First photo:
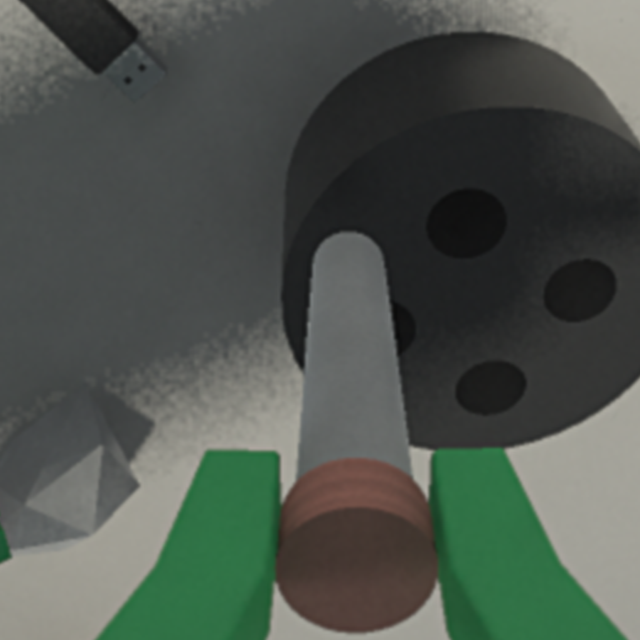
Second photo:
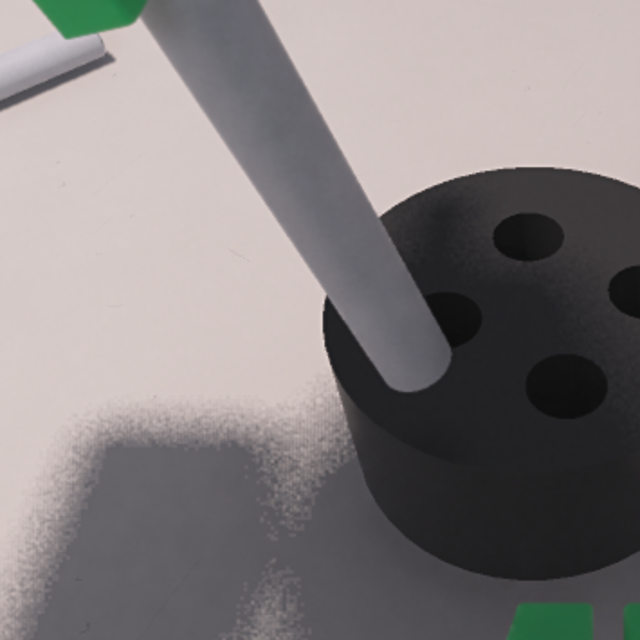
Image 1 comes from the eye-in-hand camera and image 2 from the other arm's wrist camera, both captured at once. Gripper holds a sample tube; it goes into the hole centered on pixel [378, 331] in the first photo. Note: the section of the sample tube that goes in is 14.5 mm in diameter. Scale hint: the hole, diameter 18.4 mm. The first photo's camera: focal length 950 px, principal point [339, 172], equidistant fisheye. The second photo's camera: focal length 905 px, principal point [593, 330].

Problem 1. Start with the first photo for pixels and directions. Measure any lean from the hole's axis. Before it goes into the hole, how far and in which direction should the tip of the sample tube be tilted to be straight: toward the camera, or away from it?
14° toward the camera
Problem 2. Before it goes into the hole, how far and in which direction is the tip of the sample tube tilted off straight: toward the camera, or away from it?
14° away from the camera
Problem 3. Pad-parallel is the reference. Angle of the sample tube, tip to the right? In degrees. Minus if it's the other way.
0
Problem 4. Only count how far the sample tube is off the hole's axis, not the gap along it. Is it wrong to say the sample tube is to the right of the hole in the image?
Yes
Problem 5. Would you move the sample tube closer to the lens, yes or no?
No
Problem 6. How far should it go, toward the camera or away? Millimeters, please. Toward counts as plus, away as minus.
-30.5 mm
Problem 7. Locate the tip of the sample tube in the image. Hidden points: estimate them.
[348, 264]
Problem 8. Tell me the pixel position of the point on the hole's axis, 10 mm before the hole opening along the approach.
[380, 357]
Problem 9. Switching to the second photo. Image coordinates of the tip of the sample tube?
[418, 364]
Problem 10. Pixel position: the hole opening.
[566, 385]
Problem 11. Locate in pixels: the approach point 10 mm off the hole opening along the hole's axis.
[566, 356]
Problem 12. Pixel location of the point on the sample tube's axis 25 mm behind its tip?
[368, 283]
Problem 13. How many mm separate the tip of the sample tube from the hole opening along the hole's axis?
16.9 mm
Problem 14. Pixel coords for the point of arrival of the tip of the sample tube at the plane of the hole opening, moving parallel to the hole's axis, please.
[427, 414]
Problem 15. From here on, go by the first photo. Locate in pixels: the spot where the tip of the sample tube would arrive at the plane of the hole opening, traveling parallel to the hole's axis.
[345, 223]
